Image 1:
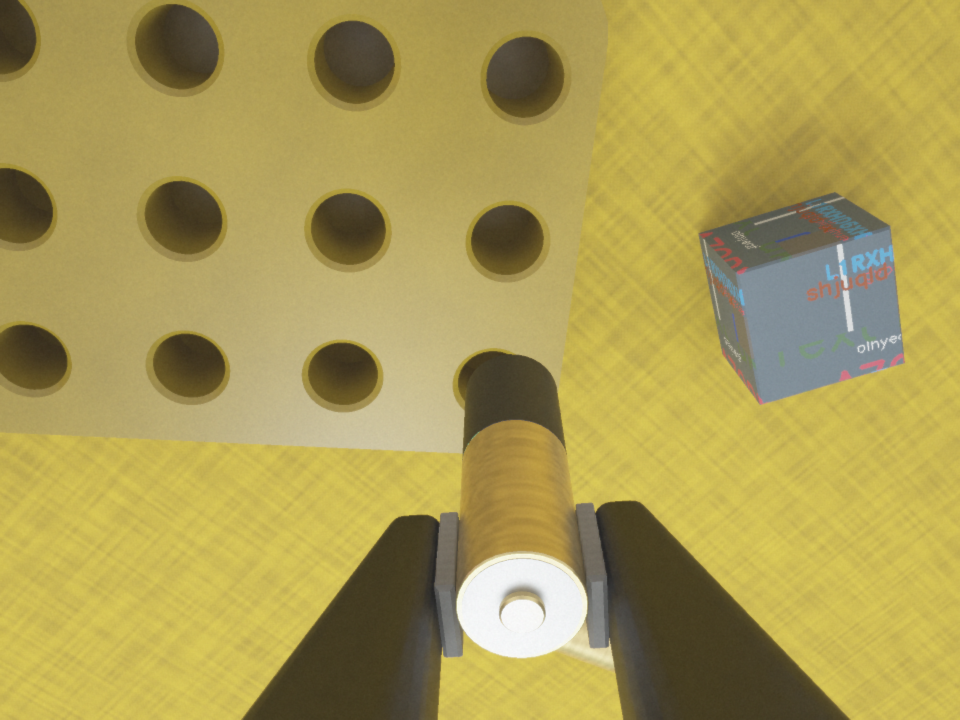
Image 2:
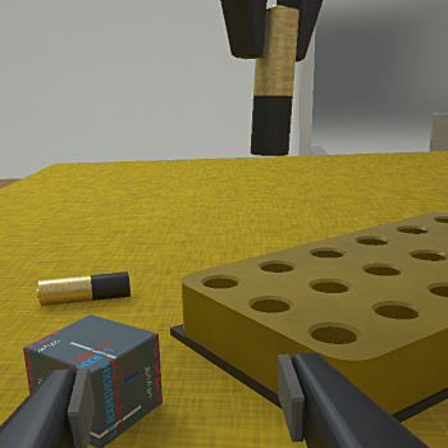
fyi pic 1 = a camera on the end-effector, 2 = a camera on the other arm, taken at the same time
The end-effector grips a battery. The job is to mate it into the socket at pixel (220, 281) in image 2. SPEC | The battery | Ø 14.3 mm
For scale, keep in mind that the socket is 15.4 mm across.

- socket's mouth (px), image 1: [492, 384]
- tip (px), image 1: [511, 394]
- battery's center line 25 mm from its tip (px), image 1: [515, 481]
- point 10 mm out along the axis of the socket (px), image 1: [496, 405]
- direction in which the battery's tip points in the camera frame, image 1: [0.01, -0.42, 0.91]
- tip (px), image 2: [269, 154]
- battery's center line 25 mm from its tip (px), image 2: [273, 85]
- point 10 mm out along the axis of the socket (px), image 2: [220, 260]
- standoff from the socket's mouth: 57.5 mm
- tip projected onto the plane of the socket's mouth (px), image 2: [267, 296]
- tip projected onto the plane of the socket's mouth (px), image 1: [483, 271]

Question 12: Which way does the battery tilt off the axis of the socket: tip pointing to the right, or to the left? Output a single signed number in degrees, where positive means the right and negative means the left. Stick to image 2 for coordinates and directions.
-3

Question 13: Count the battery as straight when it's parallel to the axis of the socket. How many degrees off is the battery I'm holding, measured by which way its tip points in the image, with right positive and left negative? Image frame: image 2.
-3°

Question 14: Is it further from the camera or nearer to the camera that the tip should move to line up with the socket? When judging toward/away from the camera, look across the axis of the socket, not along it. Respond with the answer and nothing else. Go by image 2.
further

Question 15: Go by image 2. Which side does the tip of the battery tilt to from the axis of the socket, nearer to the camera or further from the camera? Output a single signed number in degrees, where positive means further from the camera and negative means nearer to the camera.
-3

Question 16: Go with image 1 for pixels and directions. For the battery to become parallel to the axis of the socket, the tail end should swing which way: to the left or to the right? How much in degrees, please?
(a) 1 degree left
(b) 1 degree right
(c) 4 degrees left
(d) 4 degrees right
d

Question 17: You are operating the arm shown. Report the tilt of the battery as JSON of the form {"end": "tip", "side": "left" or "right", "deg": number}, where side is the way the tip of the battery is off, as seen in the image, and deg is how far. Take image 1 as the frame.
{"end": "tip", "side": "right", "deg": 4}
